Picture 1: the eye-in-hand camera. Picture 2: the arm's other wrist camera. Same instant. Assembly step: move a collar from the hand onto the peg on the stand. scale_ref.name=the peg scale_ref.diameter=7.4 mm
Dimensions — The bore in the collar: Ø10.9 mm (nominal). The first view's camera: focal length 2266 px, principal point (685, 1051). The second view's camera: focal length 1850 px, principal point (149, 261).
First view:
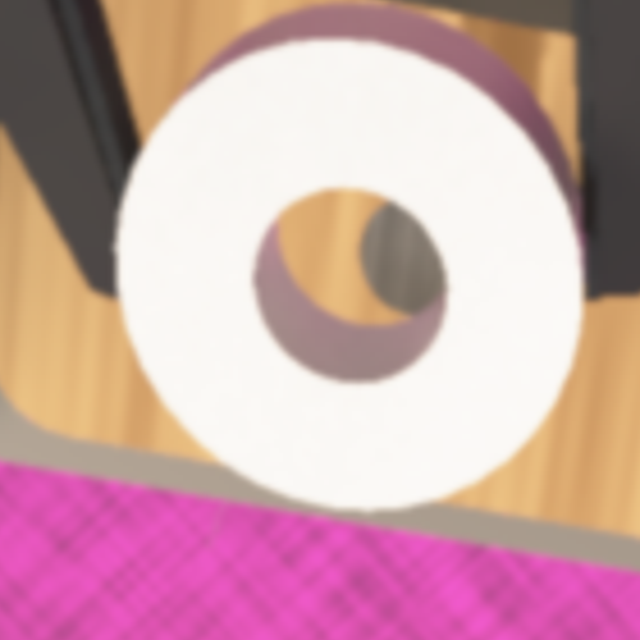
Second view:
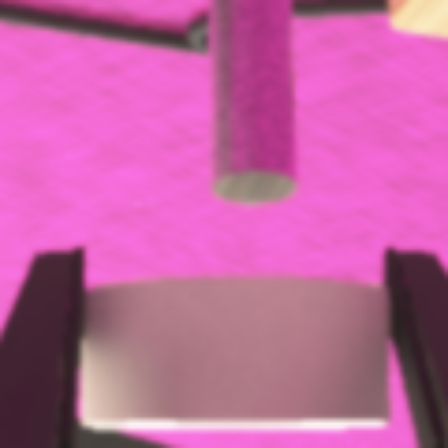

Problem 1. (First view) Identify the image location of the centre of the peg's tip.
(417, 256)
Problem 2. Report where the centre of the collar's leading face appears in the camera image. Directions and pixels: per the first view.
(369, 233)
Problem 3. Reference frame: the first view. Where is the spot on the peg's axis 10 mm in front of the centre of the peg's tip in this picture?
(401, 260)
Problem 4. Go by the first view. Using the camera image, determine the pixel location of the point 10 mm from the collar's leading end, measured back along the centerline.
(353, 281)
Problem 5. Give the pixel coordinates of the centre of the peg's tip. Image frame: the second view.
(254, 188)
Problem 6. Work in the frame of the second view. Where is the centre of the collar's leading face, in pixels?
(235, 289)
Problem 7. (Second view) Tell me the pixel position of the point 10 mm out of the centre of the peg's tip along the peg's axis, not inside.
(256, 298)
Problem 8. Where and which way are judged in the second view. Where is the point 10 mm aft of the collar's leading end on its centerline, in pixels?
(236, 409)
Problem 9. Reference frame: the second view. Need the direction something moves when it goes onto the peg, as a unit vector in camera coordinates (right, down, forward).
[0.00, -0.94, 0.35]
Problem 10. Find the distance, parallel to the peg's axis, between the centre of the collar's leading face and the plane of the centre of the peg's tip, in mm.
10 mm
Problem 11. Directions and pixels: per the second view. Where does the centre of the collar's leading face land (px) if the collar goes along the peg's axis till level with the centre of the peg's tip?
(233, 181)
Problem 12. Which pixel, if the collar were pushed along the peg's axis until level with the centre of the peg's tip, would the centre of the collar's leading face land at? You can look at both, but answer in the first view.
(386, 231)
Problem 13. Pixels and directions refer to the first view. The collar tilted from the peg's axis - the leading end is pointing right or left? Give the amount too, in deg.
0°
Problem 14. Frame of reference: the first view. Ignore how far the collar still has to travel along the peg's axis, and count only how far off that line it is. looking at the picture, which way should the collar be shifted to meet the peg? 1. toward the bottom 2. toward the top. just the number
1
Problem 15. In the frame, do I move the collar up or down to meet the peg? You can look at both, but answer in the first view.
down
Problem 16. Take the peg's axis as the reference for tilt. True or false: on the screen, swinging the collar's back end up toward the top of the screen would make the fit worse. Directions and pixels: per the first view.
False
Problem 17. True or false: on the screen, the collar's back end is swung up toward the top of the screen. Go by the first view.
False
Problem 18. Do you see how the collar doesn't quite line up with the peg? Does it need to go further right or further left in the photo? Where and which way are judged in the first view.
It needs to go further right.
